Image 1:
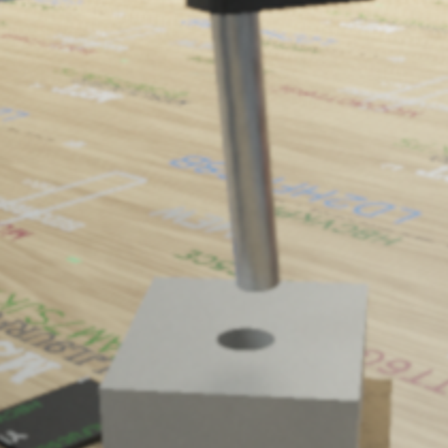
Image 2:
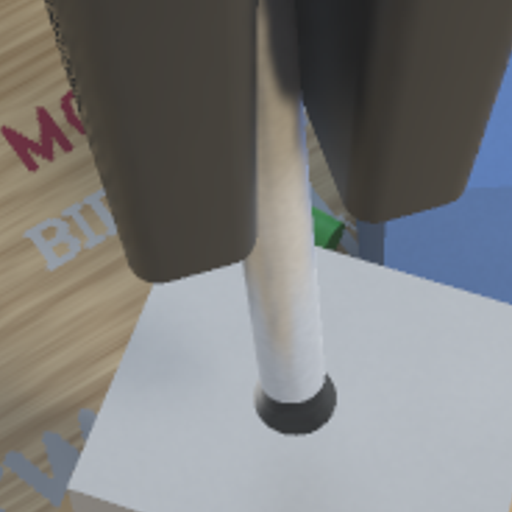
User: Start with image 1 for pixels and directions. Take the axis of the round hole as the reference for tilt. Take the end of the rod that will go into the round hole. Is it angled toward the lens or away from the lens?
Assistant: Away from the lens
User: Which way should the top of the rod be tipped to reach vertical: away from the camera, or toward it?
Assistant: away
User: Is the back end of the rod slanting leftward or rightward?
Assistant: It slants leftward.
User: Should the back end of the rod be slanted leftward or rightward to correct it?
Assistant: It should be slanted rightward.
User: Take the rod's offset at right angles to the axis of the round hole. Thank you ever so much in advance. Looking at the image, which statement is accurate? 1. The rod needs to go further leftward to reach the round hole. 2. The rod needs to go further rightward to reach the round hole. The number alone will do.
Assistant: 1
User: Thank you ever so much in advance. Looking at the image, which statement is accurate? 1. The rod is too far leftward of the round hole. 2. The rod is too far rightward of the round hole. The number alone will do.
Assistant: 2
